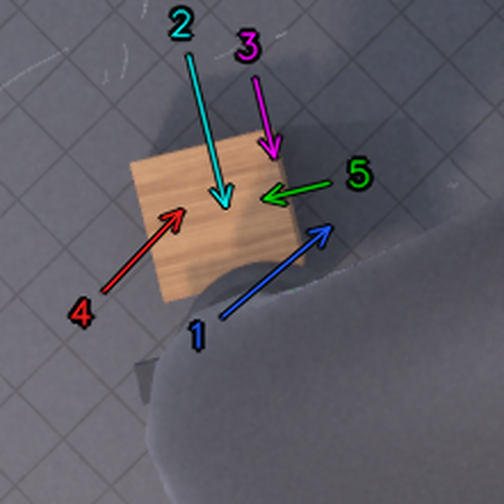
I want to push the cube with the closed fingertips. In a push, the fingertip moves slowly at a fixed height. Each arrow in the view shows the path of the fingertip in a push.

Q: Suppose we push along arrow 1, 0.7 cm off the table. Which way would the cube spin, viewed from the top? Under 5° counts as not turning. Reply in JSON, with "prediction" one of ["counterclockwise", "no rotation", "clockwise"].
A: {"prediction": "counterclockwise"}
